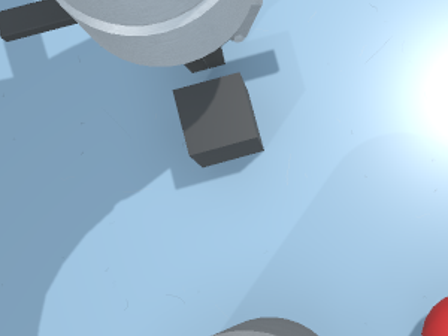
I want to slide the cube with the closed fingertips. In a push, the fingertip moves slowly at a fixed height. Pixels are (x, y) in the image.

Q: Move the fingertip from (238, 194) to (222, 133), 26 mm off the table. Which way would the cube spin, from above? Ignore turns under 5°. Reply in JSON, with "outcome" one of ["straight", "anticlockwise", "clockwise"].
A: {"outcome": "straight"}
